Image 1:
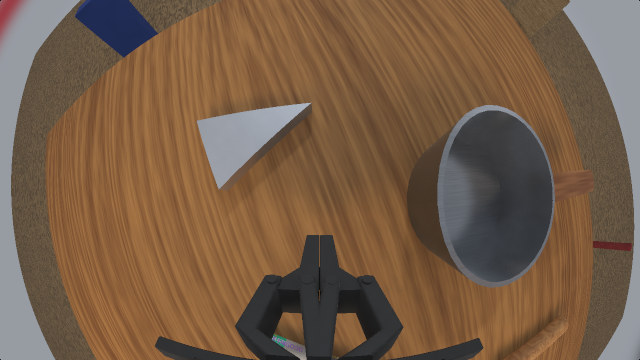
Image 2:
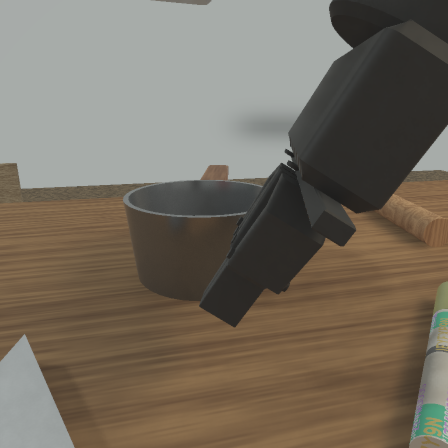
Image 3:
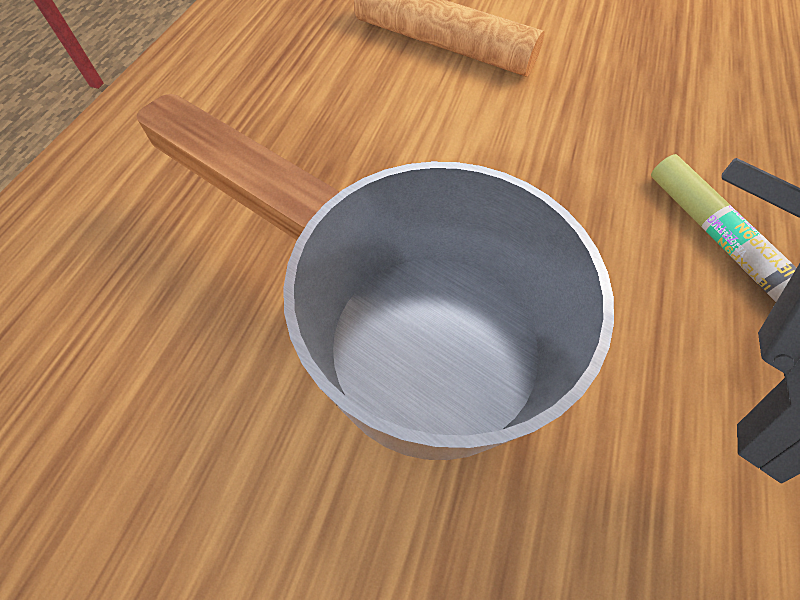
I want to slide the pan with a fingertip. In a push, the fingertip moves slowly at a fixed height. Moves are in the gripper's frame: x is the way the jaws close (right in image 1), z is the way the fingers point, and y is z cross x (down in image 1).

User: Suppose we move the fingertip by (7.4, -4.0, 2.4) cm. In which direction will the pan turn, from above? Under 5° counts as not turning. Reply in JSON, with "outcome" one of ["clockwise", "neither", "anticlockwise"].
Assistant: {"outcome": "clockwise"}
